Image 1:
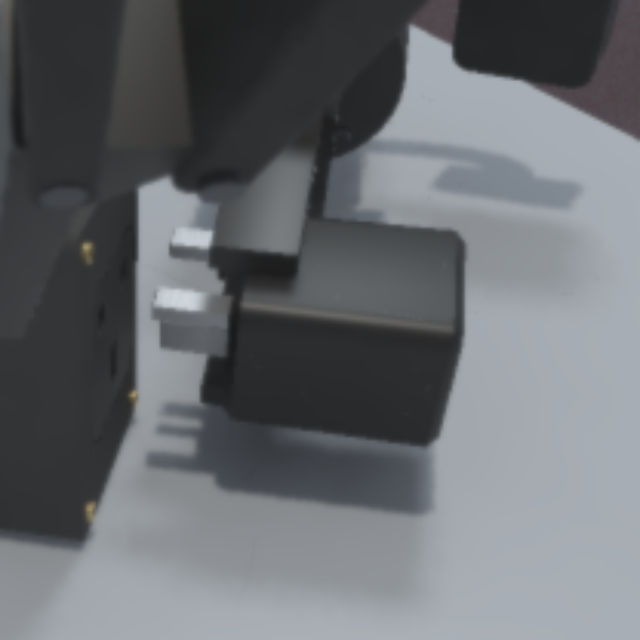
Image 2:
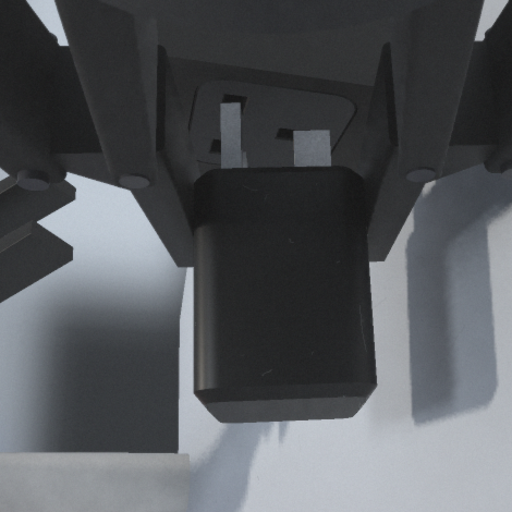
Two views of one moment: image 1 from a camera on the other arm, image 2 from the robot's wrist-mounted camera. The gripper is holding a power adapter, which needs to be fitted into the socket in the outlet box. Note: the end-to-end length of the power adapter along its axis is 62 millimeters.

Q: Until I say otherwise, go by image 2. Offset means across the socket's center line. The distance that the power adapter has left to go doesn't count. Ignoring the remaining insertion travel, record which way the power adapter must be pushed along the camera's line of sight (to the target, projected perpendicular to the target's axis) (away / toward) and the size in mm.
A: Away, 14.5 mm
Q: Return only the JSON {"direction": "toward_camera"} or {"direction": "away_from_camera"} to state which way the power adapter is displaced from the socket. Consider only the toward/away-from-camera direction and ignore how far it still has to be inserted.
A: {"direction": "toward_camera"}
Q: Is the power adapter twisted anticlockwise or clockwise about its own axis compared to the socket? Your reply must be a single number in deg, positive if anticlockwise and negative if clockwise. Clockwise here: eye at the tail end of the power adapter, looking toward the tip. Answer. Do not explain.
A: 12
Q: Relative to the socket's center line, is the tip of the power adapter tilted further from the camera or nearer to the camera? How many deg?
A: 0 degrees
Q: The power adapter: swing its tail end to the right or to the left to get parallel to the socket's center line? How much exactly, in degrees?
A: Left, 3 degrees
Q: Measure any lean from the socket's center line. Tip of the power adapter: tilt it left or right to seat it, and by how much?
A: Right by 3°
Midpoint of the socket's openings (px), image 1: [113, 332]
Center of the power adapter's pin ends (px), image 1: [162, 305]
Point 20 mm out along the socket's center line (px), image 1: [205, 341]
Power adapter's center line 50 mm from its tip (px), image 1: [392, 332]
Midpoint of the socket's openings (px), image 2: [266, 132]
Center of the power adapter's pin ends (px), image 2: [277, 133]
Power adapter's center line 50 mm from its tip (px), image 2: [284, 352]
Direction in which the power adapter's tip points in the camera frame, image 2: [-0.05, -0.96, 0.27]
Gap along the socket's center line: 8.0 mm
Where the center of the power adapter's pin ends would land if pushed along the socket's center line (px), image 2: [278, 101]
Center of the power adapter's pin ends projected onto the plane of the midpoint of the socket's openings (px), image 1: [127, 302]
